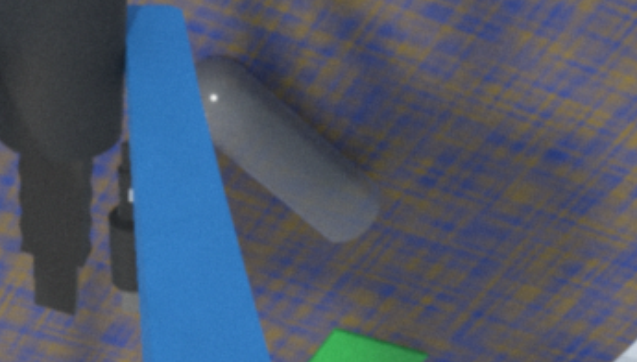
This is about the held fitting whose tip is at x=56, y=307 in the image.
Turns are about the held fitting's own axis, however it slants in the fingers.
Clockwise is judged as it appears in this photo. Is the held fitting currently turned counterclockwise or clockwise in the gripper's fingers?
Clockwise
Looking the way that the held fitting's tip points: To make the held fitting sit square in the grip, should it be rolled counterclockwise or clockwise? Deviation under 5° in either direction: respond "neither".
Counterclockwise
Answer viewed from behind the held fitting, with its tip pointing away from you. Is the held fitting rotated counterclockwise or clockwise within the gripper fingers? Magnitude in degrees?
20.3° clockwise
